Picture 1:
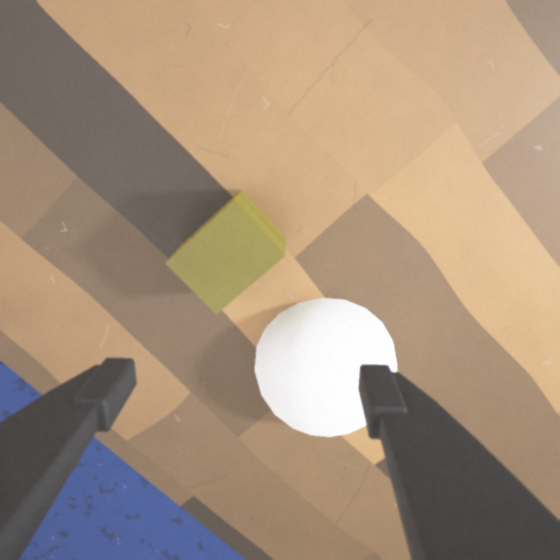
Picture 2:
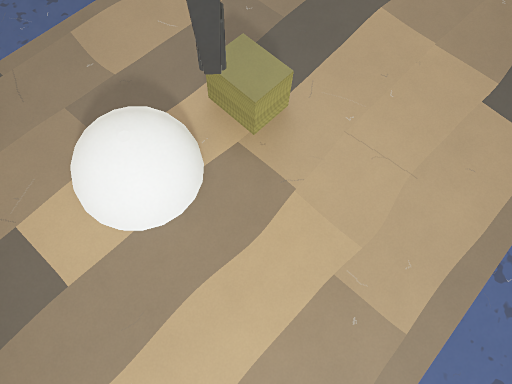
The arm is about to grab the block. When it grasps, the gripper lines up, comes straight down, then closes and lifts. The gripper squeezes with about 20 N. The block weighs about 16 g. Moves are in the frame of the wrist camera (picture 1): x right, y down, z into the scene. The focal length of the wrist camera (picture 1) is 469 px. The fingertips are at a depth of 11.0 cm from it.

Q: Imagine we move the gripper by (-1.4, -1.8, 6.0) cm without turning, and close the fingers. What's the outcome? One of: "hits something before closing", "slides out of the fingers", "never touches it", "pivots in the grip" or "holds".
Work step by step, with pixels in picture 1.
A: Open fingertips: (148, 289) and (291, 292)
Their height above the table: 1.0 cm
Way in: clear.
The fingers overlap it by 1.5 cm from their tips.
They meet a corner or a slope.
That's too steep for friction to hold.
Answer: slides out of the fingers

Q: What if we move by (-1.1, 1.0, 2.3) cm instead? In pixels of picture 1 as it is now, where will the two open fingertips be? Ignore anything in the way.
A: (121, 390) and (304, 395)

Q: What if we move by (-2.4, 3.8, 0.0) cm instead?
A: (33, 531) and (254, 538)
